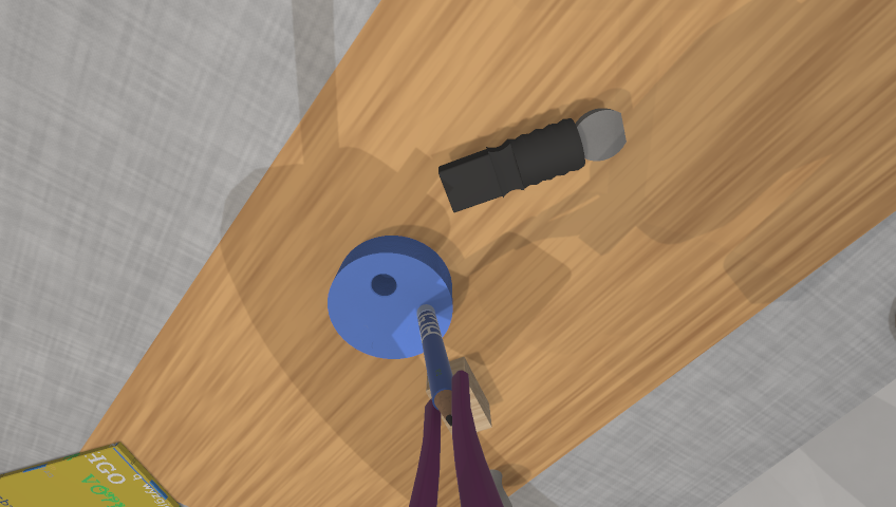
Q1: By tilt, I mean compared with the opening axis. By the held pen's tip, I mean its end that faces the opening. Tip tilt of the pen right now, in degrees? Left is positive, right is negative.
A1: +6°
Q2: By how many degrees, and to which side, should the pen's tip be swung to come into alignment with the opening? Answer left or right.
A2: 6 degrees, right
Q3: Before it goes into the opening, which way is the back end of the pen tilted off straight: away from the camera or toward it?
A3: The back end is tilted 11° toward the camera.
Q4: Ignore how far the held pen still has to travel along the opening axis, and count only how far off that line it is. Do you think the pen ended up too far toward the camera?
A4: No
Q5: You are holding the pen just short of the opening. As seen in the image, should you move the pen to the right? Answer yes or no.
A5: No
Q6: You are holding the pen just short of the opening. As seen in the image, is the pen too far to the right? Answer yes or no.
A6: Yes
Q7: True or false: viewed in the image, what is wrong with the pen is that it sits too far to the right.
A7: True
